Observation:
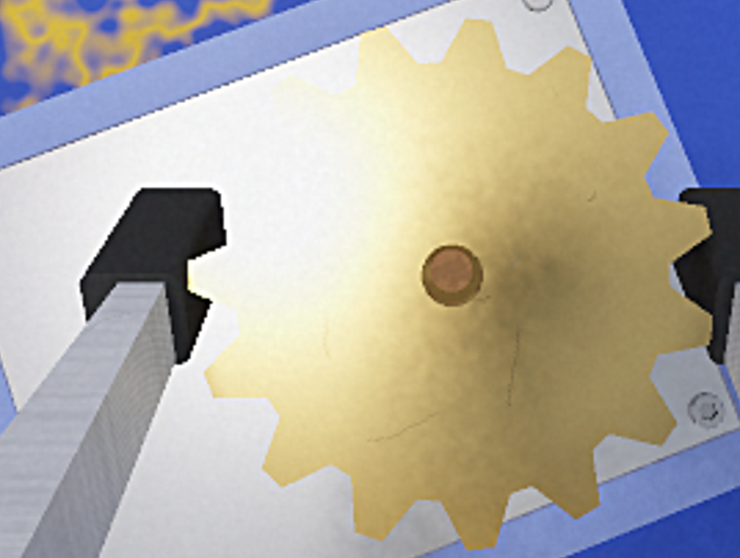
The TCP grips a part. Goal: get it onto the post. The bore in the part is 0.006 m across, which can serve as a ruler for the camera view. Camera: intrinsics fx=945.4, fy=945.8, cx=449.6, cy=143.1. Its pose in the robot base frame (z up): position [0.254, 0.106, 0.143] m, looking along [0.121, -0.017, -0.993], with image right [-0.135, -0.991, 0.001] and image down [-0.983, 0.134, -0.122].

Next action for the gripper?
It's lined up and straight, so slide it straight on.

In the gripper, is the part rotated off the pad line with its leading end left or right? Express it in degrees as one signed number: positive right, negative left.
0

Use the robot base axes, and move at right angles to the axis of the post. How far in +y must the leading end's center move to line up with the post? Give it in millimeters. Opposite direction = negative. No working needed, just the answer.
0

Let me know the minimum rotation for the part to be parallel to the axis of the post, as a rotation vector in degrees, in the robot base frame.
[0, 0, 0]

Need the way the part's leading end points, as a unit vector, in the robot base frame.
[0.00, 0.00, -1.00]

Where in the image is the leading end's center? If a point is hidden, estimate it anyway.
[452, 274]

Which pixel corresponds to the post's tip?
[451, 270]

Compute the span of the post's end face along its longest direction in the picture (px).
42 px

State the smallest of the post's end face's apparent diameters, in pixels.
42 px

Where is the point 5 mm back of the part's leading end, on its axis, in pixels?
[452, 274]

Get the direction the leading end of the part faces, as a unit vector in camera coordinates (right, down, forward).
[0.00, 0.12, 0.99]

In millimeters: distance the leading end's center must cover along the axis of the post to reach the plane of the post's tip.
Can't tell exactly when looking along the axis: probably 18 to 32 mm. A look from the side would help.

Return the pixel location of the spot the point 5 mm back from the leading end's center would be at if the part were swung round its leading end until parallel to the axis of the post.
[452, 274]

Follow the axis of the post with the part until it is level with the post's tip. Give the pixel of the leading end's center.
[451, 270]

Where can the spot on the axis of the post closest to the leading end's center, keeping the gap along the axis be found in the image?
[452, 273]
